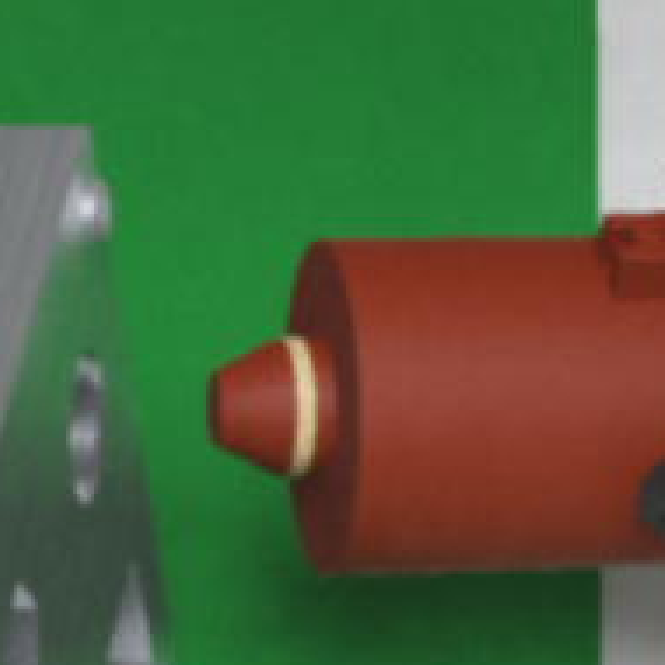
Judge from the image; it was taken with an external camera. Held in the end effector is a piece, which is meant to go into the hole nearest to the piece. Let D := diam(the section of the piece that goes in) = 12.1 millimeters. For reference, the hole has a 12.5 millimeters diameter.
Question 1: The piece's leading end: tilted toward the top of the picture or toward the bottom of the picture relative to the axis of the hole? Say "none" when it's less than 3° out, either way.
none

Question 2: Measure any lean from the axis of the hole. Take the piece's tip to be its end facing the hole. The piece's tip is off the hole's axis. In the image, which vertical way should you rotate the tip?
Up

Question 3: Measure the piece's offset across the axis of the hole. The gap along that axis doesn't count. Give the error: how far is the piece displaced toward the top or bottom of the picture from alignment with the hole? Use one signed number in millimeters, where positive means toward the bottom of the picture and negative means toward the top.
-1.7 mm

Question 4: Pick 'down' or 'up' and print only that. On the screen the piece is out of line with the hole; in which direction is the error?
up

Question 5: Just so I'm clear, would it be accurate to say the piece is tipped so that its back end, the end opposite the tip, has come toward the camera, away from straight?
No

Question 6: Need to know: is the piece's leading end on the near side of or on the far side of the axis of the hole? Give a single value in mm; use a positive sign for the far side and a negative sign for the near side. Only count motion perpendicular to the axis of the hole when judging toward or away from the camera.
-2.0

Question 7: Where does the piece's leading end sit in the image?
[214, 408]

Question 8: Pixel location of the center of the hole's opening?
[87, 425]

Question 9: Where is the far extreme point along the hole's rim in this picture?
[102, 425]

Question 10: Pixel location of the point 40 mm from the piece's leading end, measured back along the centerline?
[643, 399]

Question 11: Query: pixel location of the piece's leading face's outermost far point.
[206, 408]

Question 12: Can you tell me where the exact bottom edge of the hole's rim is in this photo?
[86, 495]

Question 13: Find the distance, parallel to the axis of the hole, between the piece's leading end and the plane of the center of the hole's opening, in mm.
11.9 mm

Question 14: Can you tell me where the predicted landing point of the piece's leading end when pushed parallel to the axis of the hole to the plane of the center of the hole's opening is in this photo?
[83, 406]
